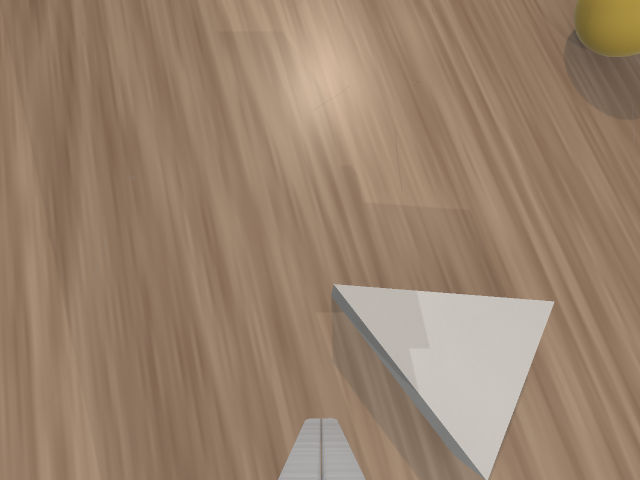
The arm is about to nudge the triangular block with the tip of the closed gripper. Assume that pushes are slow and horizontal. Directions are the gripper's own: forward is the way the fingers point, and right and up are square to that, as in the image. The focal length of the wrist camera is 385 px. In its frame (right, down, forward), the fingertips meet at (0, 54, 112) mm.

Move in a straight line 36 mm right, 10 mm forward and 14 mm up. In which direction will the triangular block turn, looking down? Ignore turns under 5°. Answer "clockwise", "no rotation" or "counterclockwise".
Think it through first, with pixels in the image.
The push goes from (321, 424) to (438, 359).
In the image, it goes mostly right.
The center of mass is at (443, 350). Projected to the push's height, it's at (451, 350).
The push's line passes through the center of mass.
Pushing right, through the center of mass, slides it with almost no turn.
Answer: no rotation
